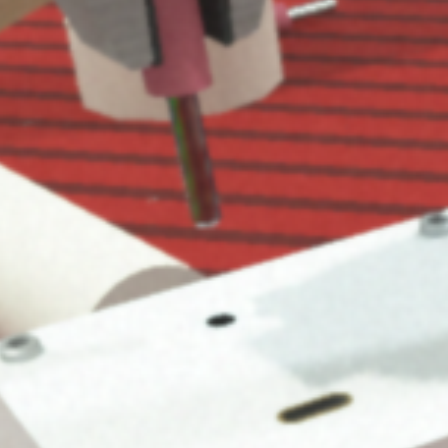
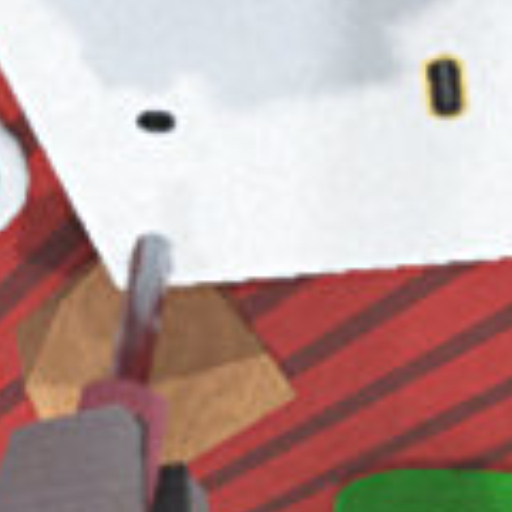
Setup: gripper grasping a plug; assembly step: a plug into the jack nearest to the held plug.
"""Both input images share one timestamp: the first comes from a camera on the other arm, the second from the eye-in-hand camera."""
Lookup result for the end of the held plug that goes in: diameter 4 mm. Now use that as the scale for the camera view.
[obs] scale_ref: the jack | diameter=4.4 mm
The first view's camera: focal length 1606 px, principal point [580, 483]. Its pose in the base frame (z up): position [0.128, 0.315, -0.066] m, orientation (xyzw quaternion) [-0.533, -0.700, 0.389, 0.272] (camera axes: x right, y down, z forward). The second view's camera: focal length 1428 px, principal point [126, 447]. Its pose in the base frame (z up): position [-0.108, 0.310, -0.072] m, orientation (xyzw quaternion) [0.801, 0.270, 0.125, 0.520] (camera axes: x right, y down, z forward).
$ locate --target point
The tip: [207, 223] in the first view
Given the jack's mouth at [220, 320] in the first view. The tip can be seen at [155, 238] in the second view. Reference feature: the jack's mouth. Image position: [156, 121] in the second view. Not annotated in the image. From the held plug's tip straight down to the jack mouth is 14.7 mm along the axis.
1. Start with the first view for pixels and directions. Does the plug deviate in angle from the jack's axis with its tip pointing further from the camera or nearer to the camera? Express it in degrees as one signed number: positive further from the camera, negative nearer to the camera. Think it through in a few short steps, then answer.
Tip at [207, 223]
20 mm back along its center line: [176, 71]
If it were straight, that would be at [181, 75]
The difference has a component of 4.5 px further from the camera
At about 2.56 px/mm, that's 4.5 / 2.56 = 1.8 mm
Its rear end leans asin(1.8 / 20) = 5° that way, so its tip points nearer to the camera
Answer: -5

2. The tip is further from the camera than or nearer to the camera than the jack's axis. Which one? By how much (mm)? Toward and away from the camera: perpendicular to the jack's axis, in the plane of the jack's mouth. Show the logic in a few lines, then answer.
The first view: tip at [207, 223], jack at [220, 320]
The second view: tip at [155, 238], jack at [156, 121]
Let g be the gap along the axis, d the offset away from the first view's camera, and s the offset to the right in the first view
s ≈ 0.5 mm
In the first view it looks 12.8 mm out along the axis: 0.9 g + 0.44 d = 12.8
In the second view it looks 0.9 mm across the axis (right is positive): -1.0 d + 0.01 s = 0.9
Solving: g = 14.7 mm, d = -0.9 mm
Answer: nearer, 0.9 mm

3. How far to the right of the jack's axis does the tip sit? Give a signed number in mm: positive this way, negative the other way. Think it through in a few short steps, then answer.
Tip at [207, 223], jack at [220, 320]
Gap along the axis ≈ 14.7 mm
Pushed straight in, it lands at [225, 323]
Its miss has a component of 3.7 px to the right
Scale that way ≈ 7.47 px/mm
Offset = 3.7 / 7.47 = 0.5 mm
Answer: 0.5

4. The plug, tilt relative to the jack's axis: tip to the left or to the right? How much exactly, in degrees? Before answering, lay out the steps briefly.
Tip at [207, 223]
20 mm back along its center line: [176, 71]
If it were straight, that would be at [181, 75]
The difference has a component of 4.9 px to the left
At about 8.17 px/mm, that's 4.9 / 8.17 = 0.6 mm
Its rear end leans asin(0.6 / 20) = 2° that way, so its tip points to the right
Answer: right, 2°
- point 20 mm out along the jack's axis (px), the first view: [196, 183]
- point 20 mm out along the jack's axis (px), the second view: [141, 286]
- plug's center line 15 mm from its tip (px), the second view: [129, 372]
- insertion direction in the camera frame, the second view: [0.08, -0.90, 0.43]
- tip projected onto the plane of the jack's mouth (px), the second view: [165, 119]

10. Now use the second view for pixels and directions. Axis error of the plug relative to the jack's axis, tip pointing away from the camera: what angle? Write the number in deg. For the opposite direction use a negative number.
-2
